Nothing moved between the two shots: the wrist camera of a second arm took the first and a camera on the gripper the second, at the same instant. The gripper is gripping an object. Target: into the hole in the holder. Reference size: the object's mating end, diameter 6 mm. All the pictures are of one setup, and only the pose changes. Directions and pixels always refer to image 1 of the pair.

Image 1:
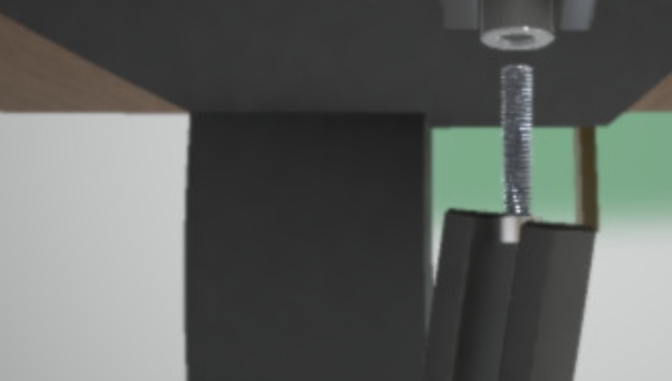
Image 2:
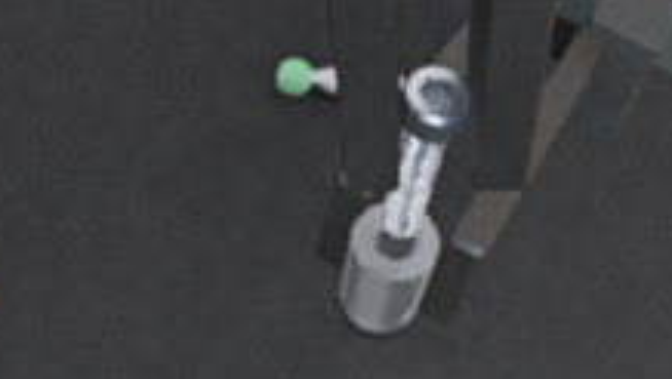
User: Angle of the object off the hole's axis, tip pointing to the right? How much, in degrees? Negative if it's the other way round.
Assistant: 0

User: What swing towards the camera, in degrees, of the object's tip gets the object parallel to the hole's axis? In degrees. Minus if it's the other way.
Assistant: 0

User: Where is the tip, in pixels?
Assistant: [516, 68]

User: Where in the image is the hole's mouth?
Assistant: [517, 40]

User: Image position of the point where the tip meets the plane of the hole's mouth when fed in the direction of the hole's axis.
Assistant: [516, 40]

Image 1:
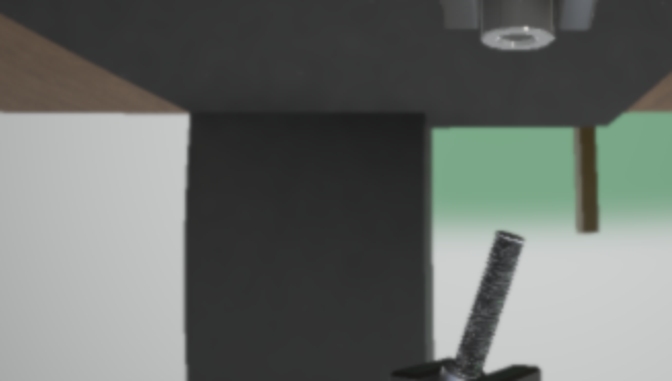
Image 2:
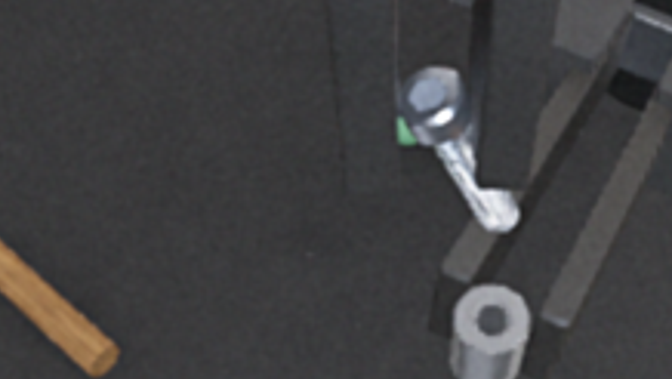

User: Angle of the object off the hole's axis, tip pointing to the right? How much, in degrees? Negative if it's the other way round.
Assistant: 18

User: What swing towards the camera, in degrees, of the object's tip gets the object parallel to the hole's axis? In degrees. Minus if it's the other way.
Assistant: -10

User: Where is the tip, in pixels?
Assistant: [510, 235]

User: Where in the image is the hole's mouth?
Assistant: [517, 40]

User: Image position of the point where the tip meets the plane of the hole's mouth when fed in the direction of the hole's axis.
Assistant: [510, 40]
